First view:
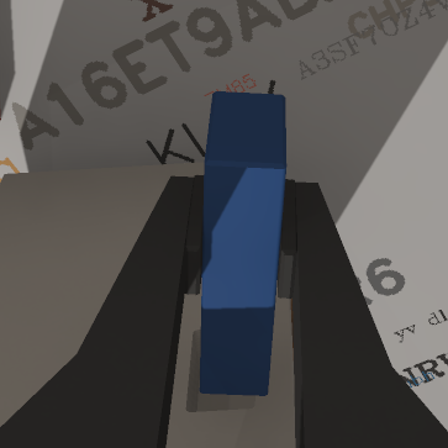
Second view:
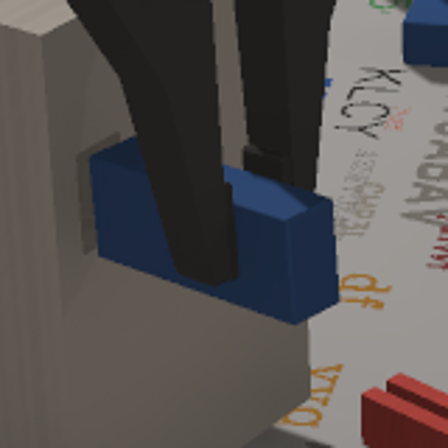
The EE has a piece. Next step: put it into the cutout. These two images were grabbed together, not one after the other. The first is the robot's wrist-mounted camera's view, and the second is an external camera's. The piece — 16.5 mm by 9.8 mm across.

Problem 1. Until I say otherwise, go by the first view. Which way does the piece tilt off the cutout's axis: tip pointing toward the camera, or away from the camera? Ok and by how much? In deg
4° away

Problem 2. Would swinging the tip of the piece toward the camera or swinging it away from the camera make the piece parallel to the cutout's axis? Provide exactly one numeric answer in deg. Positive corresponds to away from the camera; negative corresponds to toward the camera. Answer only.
-4

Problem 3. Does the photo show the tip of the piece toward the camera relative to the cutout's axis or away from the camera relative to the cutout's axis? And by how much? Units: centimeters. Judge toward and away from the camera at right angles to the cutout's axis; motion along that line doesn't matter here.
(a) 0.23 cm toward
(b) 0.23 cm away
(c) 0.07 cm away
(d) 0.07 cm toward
a
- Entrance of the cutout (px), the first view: x=222, y=367
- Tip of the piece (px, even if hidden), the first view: x=235, y=351
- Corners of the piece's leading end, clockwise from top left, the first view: x=209, y=312, x=265, y=314, x=264, y=395, x=202, y=393
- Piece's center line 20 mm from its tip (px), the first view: x=241, y=251
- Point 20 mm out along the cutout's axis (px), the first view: x=210, y=265
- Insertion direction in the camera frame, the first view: [0.05, 0.88, 0.47]
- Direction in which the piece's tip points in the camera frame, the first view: [-0.06, 0.85, 0.52]
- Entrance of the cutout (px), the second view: x=101, y=193
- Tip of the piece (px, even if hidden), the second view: x=115, y=195
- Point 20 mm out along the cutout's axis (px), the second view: x=206, y=226
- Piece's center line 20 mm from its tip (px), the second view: x=210, y=227
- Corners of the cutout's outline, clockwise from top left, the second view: x=75, y=155, x=119, y=129, x=126, y=230, x=83, y=256
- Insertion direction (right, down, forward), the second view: [-0.82, -0.24, 0.51]
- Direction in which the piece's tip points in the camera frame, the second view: [-0.75, -0.23, 0.62]
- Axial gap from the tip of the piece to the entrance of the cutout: 0.50 cm
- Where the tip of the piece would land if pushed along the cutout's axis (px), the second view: x=89, y=187
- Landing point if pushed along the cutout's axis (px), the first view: x=238, y=376
